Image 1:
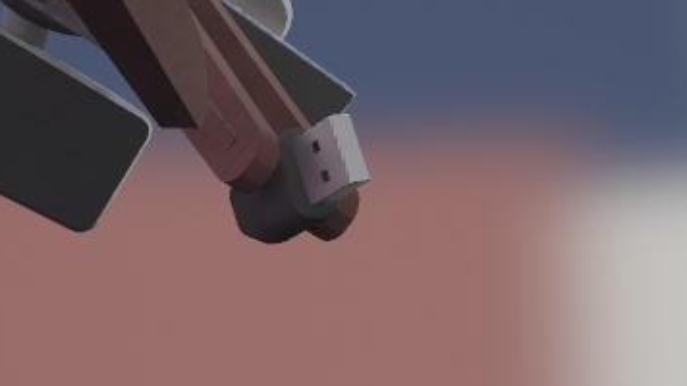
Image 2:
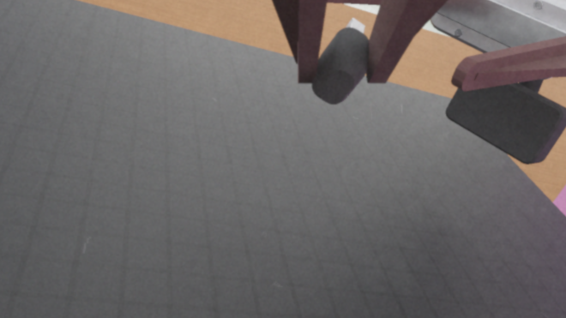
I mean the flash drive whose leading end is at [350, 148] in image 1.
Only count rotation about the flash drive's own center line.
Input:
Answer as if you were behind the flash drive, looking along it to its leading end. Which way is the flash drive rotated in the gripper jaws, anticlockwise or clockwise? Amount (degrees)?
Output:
31.9° clockwise
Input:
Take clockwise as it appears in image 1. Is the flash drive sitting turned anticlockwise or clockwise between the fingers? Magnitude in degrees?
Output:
31.9° anticlockwise
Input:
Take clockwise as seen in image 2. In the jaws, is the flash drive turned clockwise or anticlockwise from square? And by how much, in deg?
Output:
31.9° clockwise
